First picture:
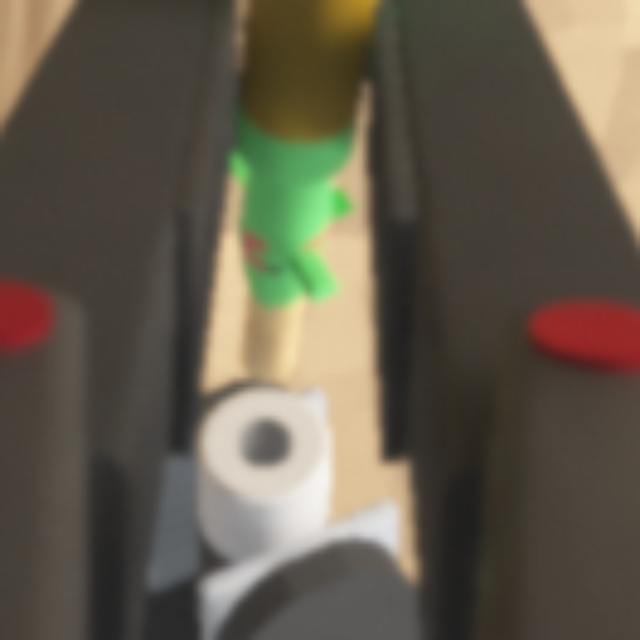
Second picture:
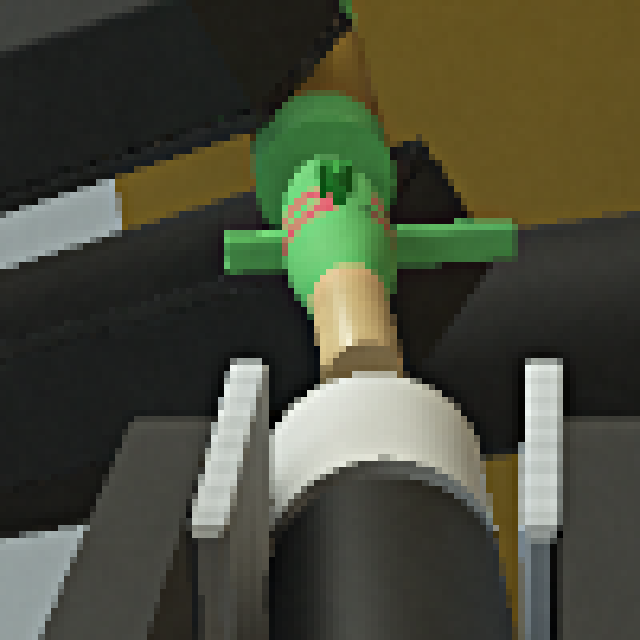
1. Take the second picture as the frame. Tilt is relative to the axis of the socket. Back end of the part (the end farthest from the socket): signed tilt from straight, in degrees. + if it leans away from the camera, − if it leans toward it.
-2°

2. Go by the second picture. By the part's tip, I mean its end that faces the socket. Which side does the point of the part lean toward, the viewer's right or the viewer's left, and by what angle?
The viewer's right, 2°

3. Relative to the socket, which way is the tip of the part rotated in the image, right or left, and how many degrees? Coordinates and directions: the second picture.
Right, 2 degrees

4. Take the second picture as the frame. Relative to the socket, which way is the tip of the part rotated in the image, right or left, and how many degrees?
Right, 2 degrees
